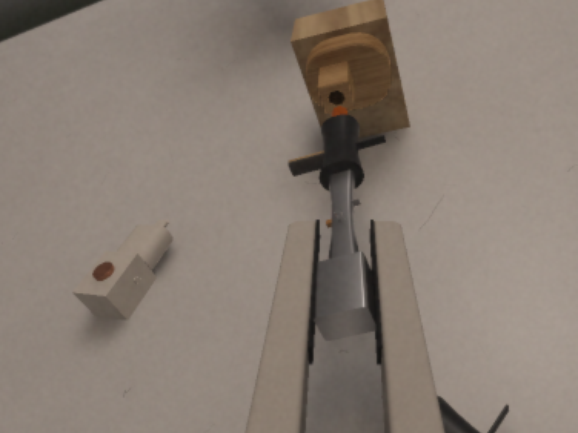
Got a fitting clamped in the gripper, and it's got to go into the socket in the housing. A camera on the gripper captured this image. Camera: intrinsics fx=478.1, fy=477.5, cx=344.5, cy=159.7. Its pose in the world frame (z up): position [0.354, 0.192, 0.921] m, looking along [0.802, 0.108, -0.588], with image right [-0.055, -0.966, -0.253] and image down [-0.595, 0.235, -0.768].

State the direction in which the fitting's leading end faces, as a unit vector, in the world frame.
[1.00, -0.02, -0.05]
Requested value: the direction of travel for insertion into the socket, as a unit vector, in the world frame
[1.00, -0.06, 0.00]
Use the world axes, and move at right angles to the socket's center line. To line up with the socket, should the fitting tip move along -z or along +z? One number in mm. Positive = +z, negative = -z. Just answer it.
-0.3
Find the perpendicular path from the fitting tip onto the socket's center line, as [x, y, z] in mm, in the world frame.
[0.1, 1.3, -0.3]
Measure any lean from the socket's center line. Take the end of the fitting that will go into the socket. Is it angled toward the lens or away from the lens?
Away from the lens
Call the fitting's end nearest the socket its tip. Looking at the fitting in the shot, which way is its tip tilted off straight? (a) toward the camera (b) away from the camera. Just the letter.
b
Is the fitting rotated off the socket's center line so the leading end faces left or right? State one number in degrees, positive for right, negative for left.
-1
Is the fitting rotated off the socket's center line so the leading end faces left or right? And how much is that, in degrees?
left, 1°
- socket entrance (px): [336, 98]
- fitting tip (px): [339, 112]
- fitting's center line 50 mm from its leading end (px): [342, 216]
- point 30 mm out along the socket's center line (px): [335, 151]
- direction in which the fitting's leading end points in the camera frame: [-0.02, -0.56, 0.83]
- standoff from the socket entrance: 10.2 mm
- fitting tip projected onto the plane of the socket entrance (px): [340, 96]
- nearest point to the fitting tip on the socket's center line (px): [336, 114]
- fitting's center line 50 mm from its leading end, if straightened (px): [338, 225]
